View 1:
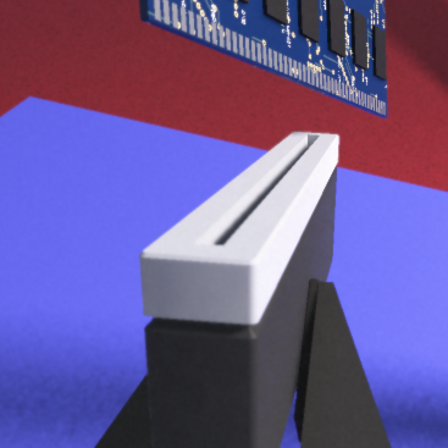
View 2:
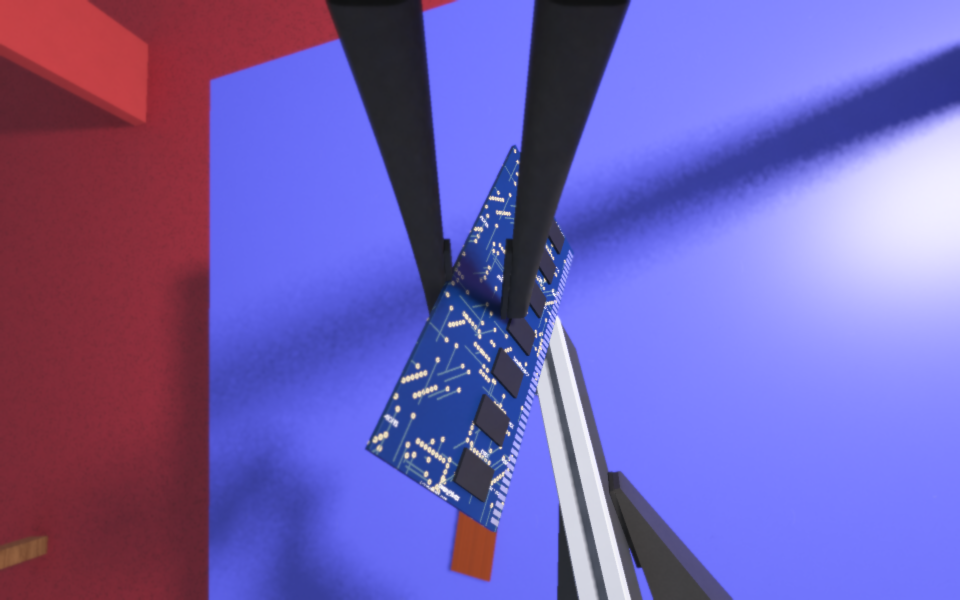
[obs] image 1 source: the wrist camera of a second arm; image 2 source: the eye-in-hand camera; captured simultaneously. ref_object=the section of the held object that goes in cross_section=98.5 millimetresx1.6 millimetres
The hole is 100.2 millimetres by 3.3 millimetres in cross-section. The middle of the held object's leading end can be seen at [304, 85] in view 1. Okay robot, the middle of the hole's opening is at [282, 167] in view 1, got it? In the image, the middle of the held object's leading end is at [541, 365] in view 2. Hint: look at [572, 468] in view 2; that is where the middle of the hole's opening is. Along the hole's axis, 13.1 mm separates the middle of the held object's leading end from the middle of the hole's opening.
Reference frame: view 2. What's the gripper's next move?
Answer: Swing the held object's tail end 7.8° right and 14.0° down in the image, pivoting on its leading end. Twist it 21.2° counterclockwise, as seen from its tail end. Shift the held object 4 mm right and 29 mm down in the image. Then push it straight in.

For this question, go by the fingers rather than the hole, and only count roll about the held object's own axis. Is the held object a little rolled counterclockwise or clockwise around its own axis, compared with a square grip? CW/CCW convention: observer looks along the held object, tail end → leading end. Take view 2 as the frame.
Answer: Clockwise

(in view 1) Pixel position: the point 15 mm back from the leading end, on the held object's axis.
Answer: [301, 14]

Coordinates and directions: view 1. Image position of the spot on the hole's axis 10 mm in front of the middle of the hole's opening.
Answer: [283, 110]

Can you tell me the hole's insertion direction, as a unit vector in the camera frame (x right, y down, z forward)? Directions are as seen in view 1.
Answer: [-0.06, 0.93, 0.36]

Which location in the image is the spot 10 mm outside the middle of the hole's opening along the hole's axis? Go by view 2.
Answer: [564, 463]

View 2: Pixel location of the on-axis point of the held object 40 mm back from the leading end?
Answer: [475, 280]

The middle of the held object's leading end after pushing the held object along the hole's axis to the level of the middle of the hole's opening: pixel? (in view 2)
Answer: [552, 379]

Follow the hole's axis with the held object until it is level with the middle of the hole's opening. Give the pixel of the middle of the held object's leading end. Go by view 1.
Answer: [302, 145]
